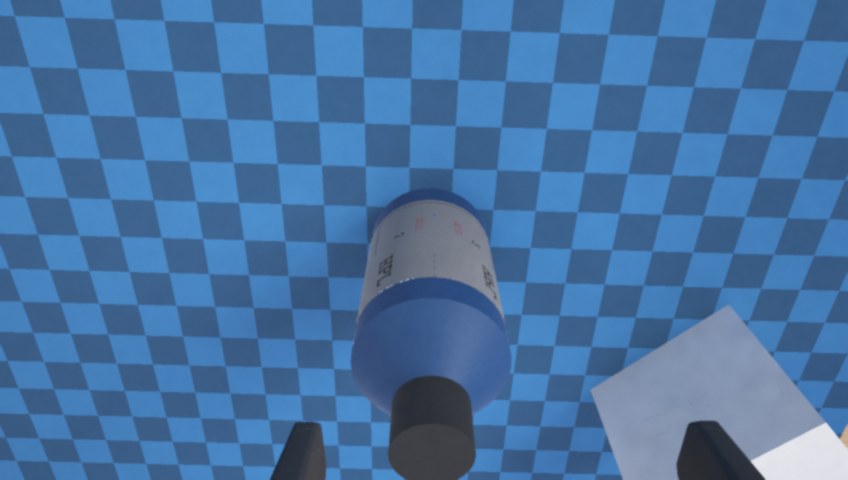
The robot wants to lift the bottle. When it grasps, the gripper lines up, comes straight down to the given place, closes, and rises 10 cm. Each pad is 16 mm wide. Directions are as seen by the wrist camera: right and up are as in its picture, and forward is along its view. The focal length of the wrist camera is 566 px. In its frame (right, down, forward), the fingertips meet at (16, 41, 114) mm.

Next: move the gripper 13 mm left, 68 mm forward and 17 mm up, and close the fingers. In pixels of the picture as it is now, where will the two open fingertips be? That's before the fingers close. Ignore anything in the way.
(321, 315) and (544, 314)

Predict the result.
The fingers miss it, and close on air.

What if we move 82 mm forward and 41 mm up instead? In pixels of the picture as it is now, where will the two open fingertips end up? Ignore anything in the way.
(365, 240) and (573, 239)

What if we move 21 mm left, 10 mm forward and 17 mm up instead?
(235, 352) and (564, 350)

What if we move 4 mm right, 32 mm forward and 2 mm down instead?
(359, 407) and (638, 406)

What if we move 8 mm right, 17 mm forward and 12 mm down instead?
(371, 472) and (682, 472)

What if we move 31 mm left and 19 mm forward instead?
(207, 416) and (513, 415)
